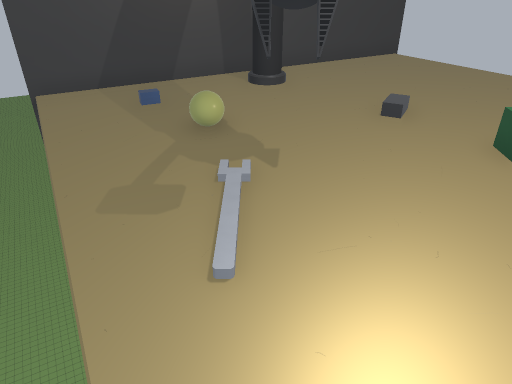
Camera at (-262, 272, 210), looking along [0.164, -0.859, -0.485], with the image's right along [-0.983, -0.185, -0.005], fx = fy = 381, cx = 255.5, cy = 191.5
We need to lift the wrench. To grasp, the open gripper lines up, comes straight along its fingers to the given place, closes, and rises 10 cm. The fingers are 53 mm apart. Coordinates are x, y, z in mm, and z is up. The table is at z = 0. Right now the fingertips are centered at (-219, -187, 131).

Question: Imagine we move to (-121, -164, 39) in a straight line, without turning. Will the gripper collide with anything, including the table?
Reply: No
